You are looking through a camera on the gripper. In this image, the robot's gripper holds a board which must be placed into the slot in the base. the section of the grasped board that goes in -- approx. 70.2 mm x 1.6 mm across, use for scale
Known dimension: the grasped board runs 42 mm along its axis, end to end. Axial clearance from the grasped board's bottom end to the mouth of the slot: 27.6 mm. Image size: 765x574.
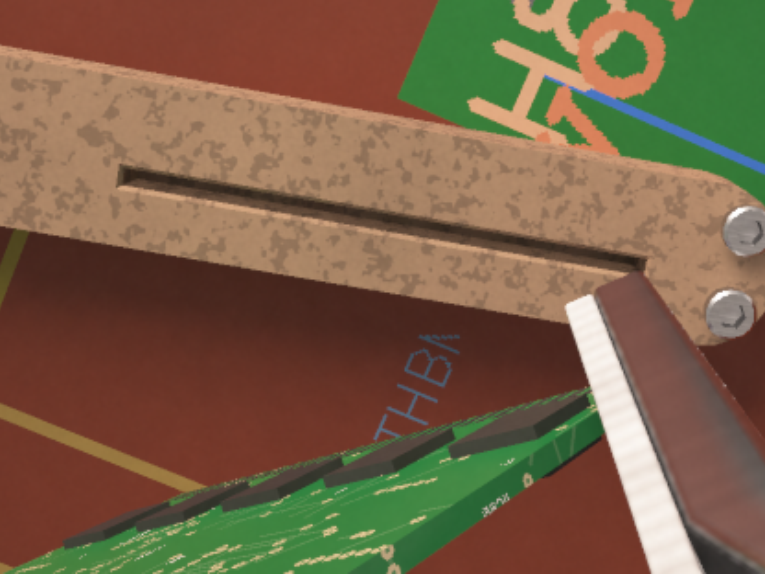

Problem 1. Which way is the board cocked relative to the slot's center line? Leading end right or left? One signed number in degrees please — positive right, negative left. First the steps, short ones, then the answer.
Leading end at x=380, y=449
20 mm back along its center line: x=229, y=526
If it were straight, that would be at x=352, y=560
The difference has a component of 129.3 px left
At about 11.76 px/mm, that's 129.3 / 11.76 = 11.0 mm
Its back end leans asin(11.0 / 20) = 33° that way, so its leading end points right
Final answer: +33

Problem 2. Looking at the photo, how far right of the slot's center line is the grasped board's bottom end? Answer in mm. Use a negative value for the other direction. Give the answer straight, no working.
+8.0

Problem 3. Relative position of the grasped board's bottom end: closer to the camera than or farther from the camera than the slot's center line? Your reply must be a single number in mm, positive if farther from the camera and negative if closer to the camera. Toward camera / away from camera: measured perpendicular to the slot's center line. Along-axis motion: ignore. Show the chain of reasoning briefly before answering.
Leading end at x=380, y=449, slot at x=386, y=223
Gap along the axis ≈ 27.6 mm
Pushed straight in, it lands at x=403, y=355
Its miss has a component of 119.6 px farther from the camera
Scale that way ≈ 7.23 px/mm
Offset = 119.6 / 7.23 = 16.5 mm
Final answer: +16.5

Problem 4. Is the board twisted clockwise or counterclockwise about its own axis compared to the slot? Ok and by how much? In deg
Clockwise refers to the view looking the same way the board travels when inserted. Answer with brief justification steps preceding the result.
Across its leading end, its midline runs from x=378, y=441 to x=382, y=456
Matched to the slot, that would run from x=381, y=442 to x=379, y=456
So it's rolled about 34° counterclockwise
Final answer: 34° counterclockwise
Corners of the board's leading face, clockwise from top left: x=190, y=491, x=652, y=369, x=659, y=388, x=194, y=503
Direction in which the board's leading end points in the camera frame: [0.55, -0.04, 0.83]
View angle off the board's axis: 46°
